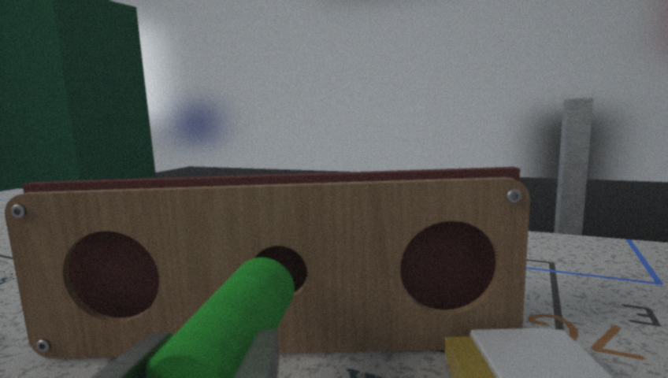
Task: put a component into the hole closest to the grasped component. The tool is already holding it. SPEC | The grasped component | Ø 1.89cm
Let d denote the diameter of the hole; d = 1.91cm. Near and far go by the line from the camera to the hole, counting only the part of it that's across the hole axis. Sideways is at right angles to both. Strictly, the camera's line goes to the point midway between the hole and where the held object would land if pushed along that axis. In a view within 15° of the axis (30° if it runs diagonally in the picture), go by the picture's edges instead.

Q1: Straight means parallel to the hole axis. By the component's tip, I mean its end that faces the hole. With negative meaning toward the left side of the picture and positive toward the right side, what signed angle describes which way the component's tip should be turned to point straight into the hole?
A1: -7°
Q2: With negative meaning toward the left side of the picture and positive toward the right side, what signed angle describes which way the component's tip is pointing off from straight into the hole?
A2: +7°
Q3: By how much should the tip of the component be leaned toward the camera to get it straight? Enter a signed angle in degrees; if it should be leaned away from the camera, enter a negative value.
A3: -4°
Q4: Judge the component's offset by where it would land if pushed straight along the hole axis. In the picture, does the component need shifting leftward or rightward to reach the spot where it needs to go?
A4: It needs shifting rightward.
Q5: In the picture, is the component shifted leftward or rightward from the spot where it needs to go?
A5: It's shifted leftward.
